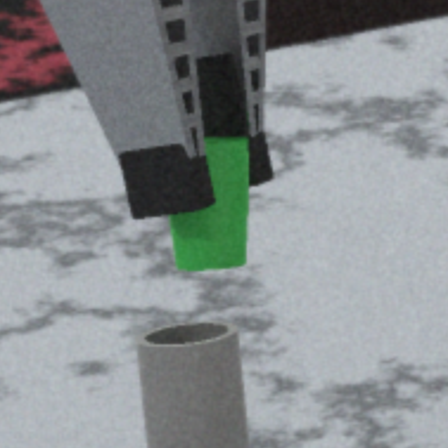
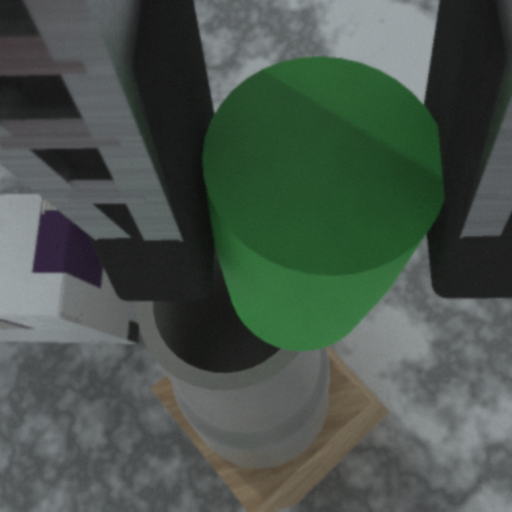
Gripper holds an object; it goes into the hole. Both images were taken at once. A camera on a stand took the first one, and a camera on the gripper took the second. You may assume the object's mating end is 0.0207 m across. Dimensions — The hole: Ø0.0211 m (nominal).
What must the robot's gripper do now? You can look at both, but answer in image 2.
Swing the object's back end 6° left, pivoting on its tip. Move the object 10 mm left and 5 mm to the far side. Then push it straight in.
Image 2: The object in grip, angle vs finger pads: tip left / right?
left
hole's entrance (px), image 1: (187, 333)
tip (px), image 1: (211, 266)
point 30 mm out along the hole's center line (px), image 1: (175, 219)
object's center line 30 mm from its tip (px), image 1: (205, 151)
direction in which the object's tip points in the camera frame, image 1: [0.04, 1.00, 0.06]
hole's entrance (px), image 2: (226, 298)
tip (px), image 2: (300, 280)
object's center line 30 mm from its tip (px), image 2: (323, 171)
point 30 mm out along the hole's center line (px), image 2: (197, 213)
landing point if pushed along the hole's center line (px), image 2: (303, 316)
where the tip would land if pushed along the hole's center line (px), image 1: (217, 323)
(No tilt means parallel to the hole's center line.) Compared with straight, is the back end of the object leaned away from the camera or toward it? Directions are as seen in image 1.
Away from the camera
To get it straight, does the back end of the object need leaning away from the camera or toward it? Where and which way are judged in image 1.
Toward the camera
